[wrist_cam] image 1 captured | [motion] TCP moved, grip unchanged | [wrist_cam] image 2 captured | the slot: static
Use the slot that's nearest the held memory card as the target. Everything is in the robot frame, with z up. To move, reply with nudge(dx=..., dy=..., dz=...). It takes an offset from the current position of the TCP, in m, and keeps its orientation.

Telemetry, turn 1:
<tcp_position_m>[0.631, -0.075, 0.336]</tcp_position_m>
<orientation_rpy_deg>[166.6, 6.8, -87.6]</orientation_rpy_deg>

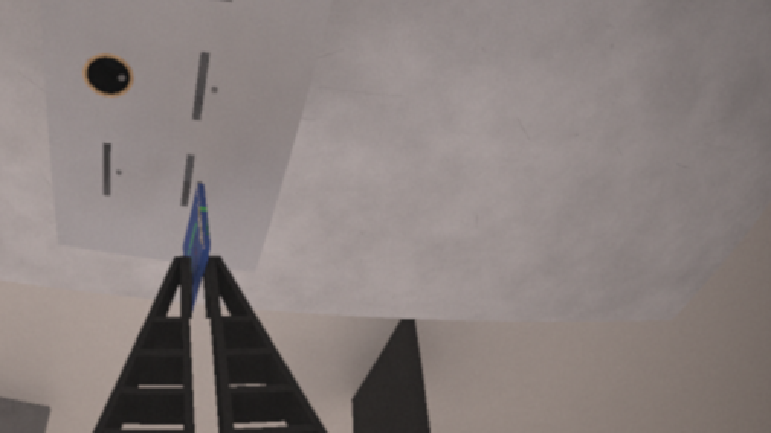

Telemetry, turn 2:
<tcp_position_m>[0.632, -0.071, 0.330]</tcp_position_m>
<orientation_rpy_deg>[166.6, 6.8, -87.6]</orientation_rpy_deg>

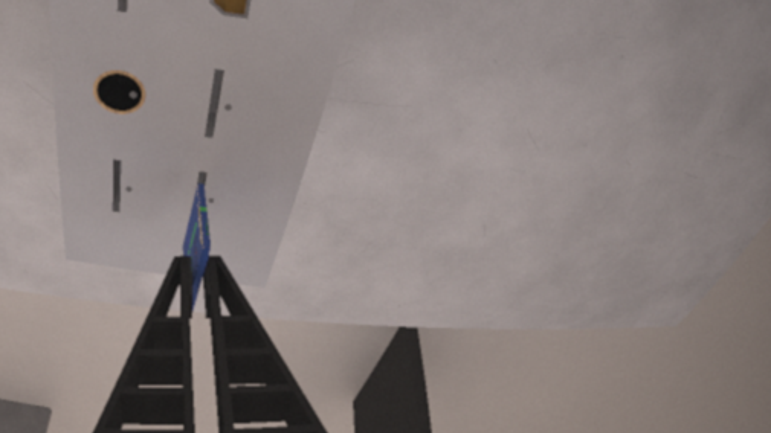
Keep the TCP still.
nudge(dx=0.000, dy=0.000, dz=0.000)
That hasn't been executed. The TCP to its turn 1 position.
nudge(dx=-0.001, dy=-0.004, dz=0.006)
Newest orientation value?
[166.6, 6.8, -87.6]
